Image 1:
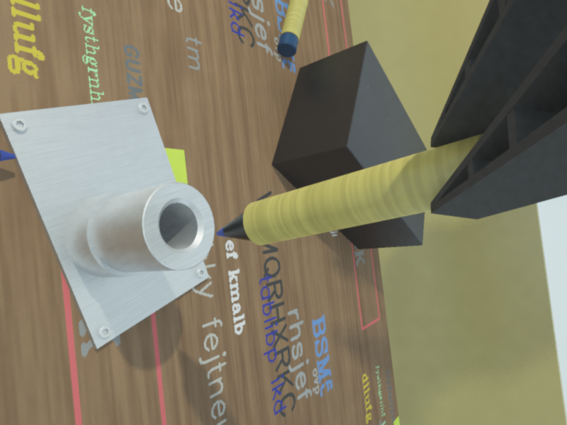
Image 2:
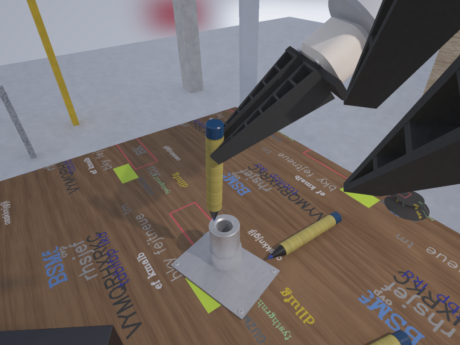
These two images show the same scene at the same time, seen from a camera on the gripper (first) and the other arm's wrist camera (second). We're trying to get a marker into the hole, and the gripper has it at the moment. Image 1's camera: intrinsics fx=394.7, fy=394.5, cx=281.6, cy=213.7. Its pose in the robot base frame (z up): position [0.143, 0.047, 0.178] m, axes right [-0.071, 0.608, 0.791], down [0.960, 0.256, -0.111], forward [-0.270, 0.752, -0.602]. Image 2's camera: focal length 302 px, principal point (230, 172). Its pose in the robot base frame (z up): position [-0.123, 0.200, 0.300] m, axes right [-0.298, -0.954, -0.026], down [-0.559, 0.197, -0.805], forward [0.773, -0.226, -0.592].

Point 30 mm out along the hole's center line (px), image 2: (223, 205)
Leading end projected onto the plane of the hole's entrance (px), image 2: (214, 226)
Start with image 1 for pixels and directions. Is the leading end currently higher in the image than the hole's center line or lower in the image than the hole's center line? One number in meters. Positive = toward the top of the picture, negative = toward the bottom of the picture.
-0.0050
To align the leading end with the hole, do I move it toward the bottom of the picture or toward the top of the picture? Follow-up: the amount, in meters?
Up, 0.0050 m
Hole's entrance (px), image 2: (224, 224)
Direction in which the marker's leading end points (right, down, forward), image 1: [-0.77, 0.20, 0.61]
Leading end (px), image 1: (218, 233)
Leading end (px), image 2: (214, 220)
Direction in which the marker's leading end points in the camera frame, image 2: [-0.04, 0.76, 0.64]
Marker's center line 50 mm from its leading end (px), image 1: (321, 207)
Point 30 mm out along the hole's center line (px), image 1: (237, 217)
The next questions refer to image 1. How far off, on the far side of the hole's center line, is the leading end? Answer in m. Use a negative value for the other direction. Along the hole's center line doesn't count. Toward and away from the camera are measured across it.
+0.0096
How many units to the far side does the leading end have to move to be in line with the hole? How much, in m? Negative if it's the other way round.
-0.0096
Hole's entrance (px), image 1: (182, 225)
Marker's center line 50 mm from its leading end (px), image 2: (214, 186)
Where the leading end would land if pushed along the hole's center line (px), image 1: (202, 235)
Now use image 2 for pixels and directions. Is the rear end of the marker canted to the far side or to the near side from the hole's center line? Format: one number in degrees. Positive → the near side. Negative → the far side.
+4.0
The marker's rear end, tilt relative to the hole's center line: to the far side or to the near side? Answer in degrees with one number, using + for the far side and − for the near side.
-4.0
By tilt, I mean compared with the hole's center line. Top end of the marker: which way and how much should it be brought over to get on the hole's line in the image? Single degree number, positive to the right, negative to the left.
-3.3°
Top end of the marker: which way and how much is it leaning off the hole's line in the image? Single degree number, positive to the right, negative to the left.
3.3°
